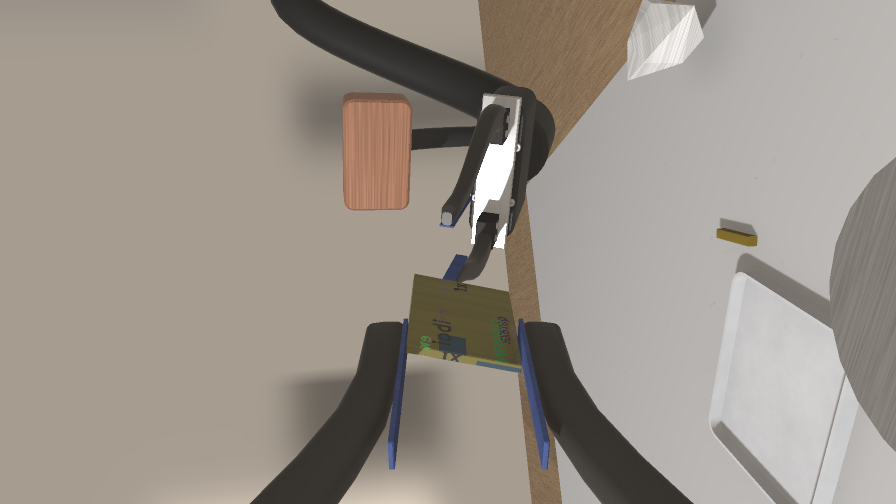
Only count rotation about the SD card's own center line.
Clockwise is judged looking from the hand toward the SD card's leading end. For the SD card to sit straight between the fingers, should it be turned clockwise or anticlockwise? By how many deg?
12 degrees anticlockwise
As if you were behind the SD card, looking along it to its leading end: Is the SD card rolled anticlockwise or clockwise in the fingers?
Clockwise
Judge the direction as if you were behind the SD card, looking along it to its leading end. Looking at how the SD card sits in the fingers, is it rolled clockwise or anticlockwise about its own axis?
Clockwise
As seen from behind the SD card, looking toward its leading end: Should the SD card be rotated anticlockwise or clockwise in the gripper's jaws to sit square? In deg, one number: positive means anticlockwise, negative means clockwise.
12
